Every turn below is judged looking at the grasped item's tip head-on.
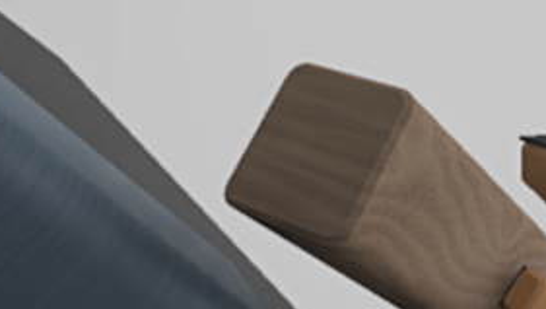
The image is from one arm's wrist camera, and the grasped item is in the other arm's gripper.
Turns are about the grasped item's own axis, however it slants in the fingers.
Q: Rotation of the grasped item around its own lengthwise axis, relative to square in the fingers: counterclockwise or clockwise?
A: counterclockwise
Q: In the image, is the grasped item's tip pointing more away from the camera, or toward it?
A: toward
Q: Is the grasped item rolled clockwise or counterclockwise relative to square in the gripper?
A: counterclockwise
